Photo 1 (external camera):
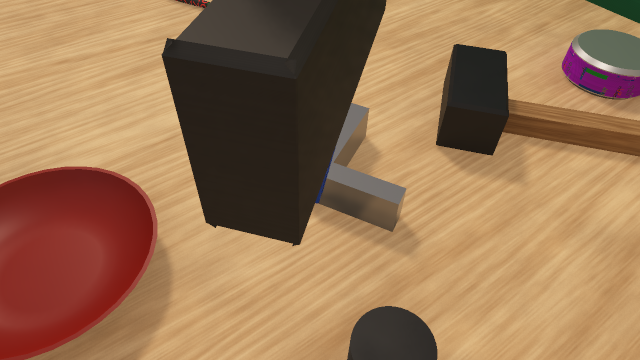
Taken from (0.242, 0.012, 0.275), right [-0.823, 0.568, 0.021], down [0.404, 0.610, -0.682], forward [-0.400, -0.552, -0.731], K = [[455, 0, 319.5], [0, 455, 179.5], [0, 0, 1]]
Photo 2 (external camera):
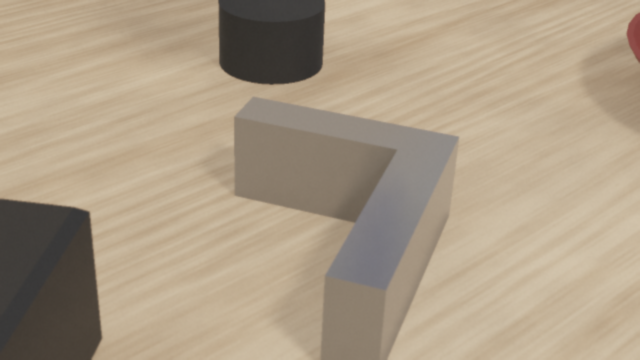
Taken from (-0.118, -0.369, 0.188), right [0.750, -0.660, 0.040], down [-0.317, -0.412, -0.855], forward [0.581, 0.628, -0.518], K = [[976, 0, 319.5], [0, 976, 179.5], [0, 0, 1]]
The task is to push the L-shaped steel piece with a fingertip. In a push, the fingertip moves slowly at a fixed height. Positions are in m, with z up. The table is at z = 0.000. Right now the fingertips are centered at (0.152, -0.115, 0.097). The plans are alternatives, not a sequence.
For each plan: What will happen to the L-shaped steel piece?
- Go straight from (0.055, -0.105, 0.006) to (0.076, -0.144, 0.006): It slides, and turns clockwise by about 5° (seen from above).
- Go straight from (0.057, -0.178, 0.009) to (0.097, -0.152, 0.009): It slides, and turns clockwise by about 10° (seen from above).
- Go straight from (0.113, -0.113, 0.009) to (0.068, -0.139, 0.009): It slides, and turns counterclockwise by about 20° (seen from above).
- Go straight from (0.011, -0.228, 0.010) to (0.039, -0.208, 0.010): It slides along with almost no turn.
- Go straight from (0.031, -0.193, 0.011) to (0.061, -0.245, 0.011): It slides, and turns counterclockwise by about 40° (seen from above).
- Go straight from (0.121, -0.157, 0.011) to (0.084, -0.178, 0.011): It slides along with almost no turn.
